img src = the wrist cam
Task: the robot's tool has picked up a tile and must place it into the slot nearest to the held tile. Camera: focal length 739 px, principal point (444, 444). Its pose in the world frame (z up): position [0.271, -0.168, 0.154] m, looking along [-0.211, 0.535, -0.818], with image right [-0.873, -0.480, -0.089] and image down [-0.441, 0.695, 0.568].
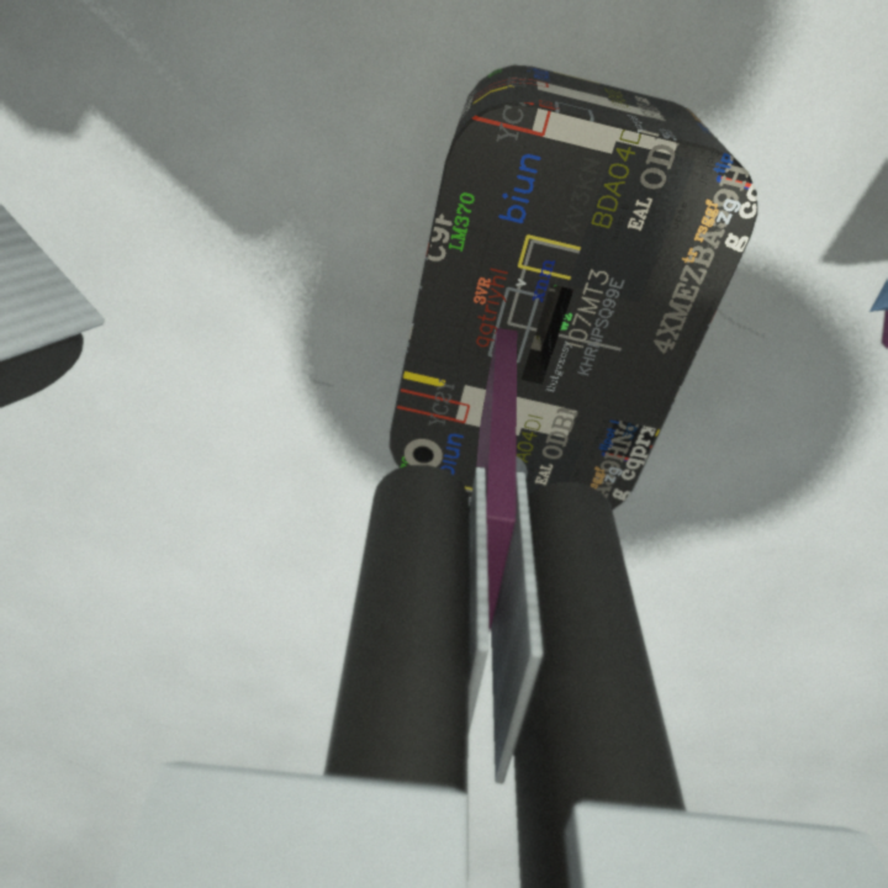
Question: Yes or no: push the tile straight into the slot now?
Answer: No. Roll the tile 5.0 degrees clockwise, as seen from its tail end. Shift the tile 0.0083 m right and 0.0040 m towards the camera. Then guide it straight in.

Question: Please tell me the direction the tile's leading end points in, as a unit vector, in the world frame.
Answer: [-0.01, 0.02, -1.00]

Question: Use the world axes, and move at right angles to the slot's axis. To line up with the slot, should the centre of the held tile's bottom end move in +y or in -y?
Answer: -y

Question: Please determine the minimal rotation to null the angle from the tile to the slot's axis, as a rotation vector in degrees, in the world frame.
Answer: [-1, 0, 0]

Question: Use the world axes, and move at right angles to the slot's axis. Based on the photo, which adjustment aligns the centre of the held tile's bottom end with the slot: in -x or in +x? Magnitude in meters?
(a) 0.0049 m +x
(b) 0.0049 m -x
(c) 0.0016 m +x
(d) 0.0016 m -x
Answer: b
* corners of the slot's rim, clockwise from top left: (550, 283), (574, 289), (542, 384), (520, 379)
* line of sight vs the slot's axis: 26.5 degrees
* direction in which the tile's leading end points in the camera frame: [0.09, -0.55, 0.83]
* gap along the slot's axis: 0.0075 m
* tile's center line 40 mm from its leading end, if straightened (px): (488, 535)
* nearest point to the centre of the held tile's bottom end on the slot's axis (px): (547, 356)
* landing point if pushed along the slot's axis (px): (499, 356)
